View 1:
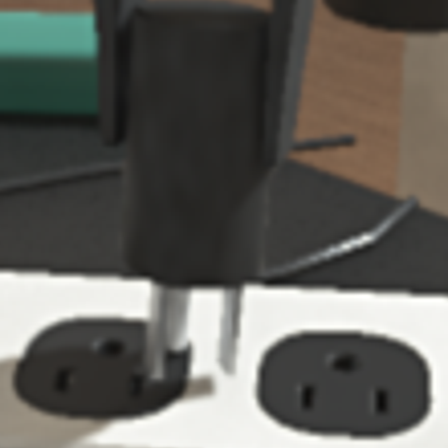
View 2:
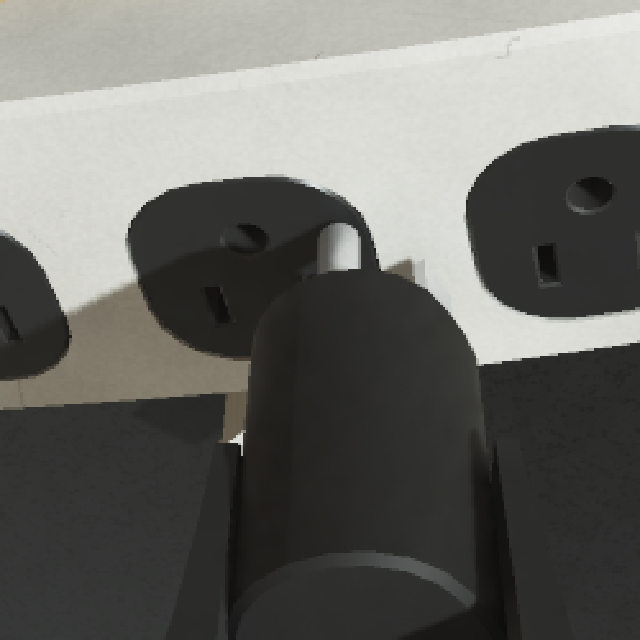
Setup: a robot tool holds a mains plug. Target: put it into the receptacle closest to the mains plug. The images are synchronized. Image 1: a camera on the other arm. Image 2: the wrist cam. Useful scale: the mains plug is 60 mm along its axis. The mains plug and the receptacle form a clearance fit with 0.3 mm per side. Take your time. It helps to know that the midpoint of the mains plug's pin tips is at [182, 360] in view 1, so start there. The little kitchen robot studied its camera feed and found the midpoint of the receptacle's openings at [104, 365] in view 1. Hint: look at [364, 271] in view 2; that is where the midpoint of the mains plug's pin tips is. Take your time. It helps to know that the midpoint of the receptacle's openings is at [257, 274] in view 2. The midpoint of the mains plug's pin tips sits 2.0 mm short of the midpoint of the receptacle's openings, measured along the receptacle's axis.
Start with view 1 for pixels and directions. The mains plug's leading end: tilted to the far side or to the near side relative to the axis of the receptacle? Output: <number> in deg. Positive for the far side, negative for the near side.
-10

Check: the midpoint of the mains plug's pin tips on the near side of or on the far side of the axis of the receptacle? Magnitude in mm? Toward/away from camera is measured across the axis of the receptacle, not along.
Near side, 1.5 mm

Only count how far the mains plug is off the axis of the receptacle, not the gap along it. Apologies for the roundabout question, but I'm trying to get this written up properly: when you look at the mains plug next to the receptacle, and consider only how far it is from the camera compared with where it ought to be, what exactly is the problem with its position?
It's too close to the camera

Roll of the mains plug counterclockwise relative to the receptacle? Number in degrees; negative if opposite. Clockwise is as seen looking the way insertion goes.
20

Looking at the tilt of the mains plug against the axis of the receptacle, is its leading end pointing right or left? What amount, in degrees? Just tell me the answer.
Left, 4°

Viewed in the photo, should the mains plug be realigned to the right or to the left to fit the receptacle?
Left

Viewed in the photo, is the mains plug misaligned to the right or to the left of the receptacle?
Right
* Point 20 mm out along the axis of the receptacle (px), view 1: [101, 264]
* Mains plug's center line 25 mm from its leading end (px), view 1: [193, 220]
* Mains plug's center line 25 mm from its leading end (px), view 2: [366, 405]
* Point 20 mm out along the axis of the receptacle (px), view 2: [246, 401]
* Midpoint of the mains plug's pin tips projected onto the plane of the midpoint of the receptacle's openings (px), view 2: [364, 259]
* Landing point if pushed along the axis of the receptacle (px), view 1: [181, 369]
